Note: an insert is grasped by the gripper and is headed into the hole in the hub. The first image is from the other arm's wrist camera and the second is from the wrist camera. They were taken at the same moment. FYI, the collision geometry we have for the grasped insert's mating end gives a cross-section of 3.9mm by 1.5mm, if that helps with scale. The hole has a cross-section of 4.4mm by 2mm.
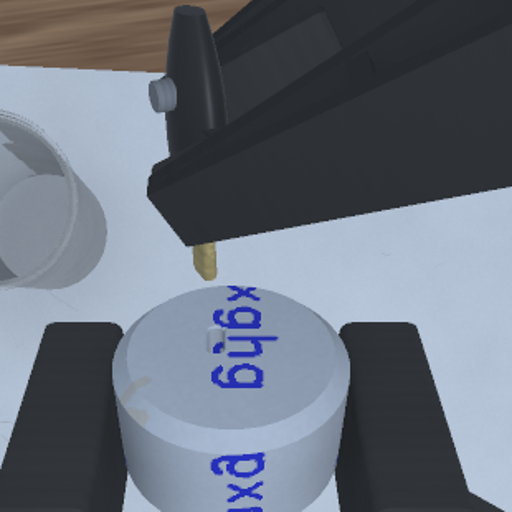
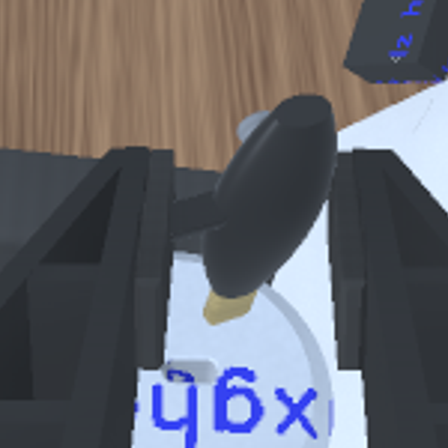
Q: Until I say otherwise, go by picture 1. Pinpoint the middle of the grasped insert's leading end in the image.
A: (205, 273)

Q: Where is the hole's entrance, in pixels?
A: (215, 339)

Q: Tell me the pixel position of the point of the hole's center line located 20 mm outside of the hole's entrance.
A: (213, 187)

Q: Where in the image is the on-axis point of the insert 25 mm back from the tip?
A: (190, 32)

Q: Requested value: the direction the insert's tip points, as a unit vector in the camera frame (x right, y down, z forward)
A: [0.03, 0.78, 0.63]

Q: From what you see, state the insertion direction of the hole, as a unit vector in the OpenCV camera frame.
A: [0.00, 0.69, 0.73]

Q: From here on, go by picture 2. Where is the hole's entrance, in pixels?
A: (190, 369)

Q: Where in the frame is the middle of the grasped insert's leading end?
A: (225, 313)

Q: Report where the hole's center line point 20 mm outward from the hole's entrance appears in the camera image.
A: (202, 244)

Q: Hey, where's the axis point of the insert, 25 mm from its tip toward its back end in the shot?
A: (296, 126)

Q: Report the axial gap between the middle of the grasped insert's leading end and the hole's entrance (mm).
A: 7.7 mm

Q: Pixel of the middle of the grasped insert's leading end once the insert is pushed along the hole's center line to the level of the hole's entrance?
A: (219, 358)

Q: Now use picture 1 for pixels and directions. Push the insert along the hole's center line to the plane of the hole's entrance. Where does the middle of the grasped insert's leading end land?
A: (207, 326)

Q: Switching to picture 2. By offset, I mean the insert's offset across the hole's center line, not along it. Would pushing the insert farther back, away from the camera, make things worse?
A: Yes

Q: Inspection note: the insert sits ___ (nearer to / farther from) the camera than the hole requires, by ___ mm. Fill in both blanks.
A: Farther from, 1.3 mm

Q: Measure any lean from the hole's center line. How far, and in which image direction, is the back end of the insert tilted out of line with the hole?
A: 7° to the right

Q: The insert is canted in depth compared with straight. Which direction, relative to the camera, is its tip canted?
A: Toward the camera

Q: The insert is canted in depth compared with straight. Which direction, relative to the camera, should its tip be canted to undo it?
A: Away from the camera

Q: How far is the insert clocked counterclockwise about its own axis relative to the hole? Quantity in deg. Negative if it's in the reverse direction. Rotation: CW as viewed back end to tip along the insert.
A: +25

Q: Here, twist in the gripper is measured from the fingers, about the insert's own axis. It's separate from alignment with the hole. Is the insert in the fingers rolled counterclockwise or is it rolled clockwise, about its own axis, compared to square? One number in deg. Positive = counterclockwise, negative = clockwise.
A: +26

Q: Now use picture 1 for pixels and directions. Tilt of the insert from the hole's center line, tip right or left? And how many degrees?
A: Right, 2°

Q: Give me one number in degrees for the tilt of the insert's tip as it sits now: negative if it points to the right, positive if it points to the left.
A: -2°

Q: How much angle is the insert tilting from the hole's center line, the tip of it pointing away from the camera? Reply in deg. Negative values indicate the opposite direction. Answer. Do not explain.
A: -7

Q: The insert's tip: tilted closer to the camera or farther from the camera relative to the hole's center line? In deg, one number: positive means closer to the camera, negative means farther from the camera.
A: +7
